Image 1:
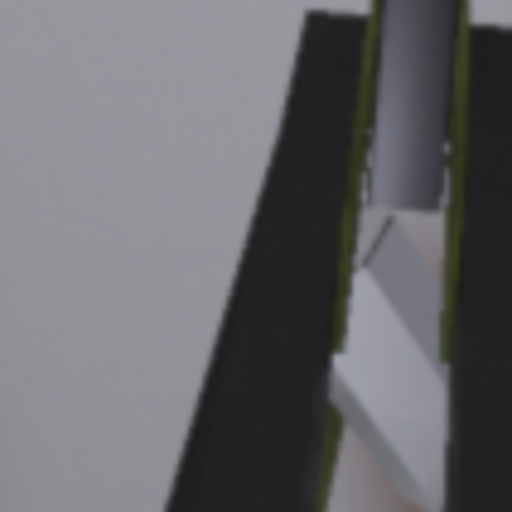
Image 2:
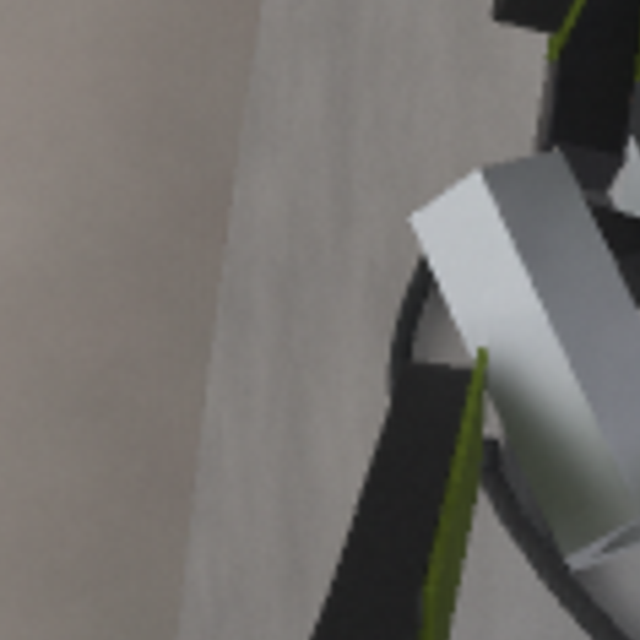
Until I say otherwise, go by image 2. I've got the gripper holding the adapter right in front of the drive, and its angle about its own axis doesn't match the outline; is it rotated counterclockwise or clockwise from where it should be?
It's rotated 10° clockwise from where it should be.

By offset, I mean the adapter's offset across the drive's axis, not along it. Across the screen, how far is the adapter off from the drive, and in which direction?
6 mm to the left

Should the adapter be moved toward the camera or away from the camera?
away from the camera

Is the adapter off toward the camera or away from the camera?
toward the camera

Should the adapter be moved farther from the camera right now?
Yes

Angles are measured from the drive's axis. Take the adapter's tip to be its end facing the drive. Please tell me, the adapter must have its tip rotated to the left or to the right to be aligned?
To the right.

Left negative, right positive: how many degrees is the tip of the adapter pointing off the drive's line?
-31°

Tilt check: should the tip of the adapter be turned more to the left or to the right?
right

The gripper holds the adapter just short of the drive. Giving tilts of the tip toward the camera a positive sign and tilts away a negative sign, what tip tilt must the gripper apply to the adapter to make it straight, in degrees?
-6°
